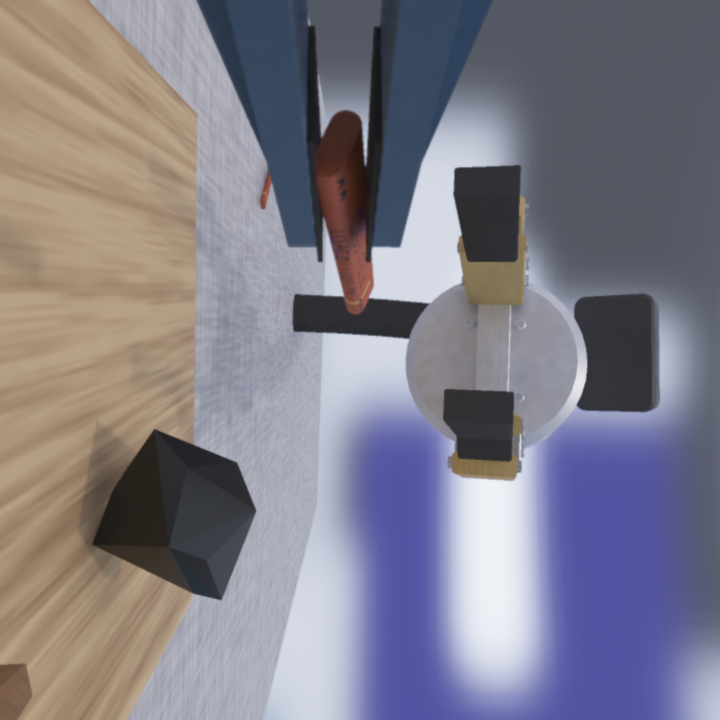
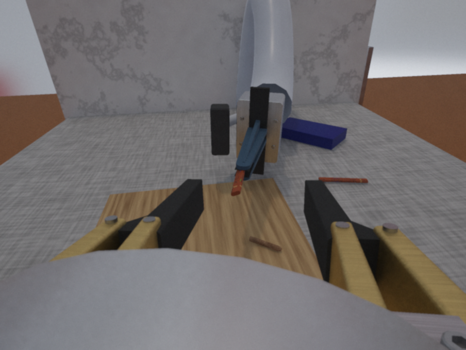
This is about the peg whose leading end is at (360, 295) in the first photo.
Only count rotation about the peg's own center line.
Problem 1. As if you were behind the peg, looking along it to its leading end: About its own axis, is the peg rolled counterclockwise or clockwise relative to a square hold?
Clockwise
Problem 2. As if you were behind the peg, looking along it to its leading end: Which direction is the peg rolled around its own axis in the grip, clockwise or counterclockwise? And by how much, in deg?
Clockwise, 24.4°
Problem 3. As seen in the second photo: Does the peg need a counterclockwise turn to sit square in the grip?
No
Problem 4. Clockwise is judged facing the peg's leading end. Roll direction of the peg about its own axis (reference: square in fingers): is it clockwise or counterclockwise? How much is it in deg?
Counterclockwise, 24.4°
